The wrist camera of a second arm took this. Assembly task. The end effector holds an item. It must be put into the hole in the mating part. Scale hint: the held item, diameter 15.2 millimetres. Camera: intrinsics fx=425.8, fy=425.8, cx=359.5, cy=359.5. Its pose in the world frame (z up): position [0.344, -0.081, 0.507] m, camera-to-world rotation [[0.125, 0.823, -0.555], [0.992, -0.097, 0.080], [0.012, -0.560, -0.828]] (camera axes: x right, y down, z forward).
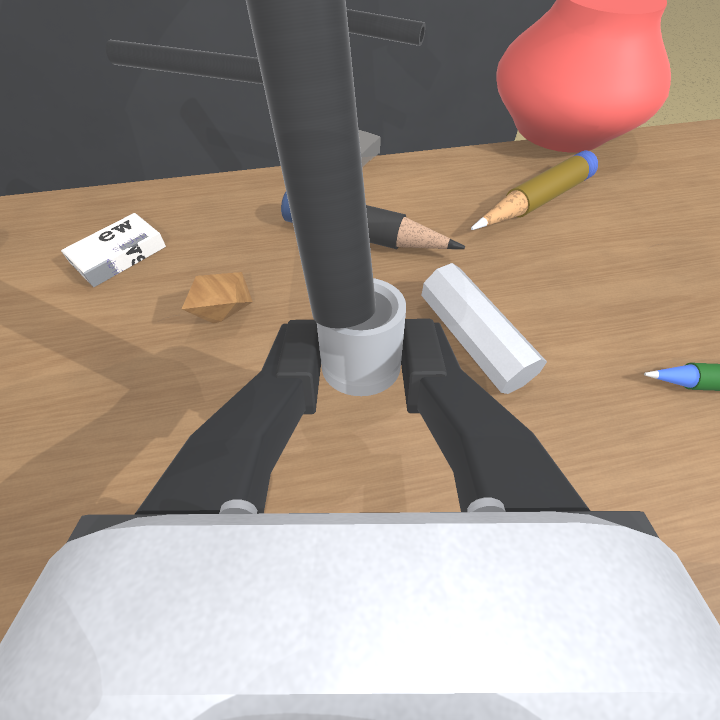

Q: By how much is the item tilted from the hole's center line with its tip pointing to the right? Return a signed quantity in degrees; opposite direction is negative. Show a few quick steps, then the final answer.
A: Tip at (344, 309)
50 mm back along its center line: (304, 51)
If it were straight, that would be at (332, 56)
The difference has a component of 30.8 px to the left
At about 6.36 px/mm, that's 30.8 / 6.36 = 4.8 mm
Its rear end leans asin(4.8 / 50) = 6° that way, so its tip points to the right
=> 6

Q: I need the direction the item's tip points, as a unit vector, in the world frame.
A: [0.31, 0.08, -0.95]

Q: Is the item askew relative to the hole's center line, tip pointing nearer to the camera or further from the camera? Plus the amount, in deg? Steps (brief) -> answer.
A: If it were straight, the item would be seen about 50° from end-on
It's seen about 58° from end-on
Its rear end leans 58 - 50 = 8° further from the camera, so its tip points nearer to the camera
=> 8 degrees nearer

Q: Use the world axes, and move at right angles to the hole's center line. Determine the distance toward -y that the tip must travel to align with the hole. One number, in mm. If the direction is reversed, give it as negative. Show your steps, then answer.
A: Move to the right ≈ 4.0 mm, along [0.10, 1.00, 0.01]
Move further from the camera ≈ 3.7 mm, along [-0.98, 0.10, -0.15]
y: 4.0 × 1.0 + 3.7 × 0.1 = 4.4 mm
=> -4.4

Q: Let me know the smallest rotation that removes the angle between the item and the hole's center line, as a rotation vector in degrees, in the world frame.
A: [-5, 9, -1]

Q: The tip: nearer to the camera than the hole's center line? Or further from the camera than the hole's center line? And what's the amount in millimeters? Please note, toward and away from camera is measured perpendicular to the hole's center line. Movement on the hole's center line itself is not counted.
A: 3.7 mm nearer

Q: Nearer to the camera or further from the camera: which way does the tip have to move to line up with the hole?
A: Further

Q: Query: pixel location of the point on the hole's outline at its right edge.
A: (392, 303)

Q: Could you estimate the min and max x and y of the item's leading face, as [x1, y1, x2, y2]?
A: [312, 293, 375, 328]

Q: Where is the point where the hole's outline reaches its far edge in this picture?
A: (359, 284)

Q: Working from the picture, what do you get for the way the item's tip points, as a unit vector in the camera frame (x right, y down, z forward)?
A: [0.11, 0.77, 0.62]

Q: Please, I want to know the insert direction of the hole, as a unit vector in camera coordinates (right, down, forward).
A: [0.01, 0.68, 0.73]

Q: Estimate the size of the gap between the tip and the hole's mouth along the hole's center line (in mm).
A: 1.5

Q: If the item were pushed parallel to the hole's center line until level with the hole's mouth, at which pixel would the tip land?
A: (344, 314)
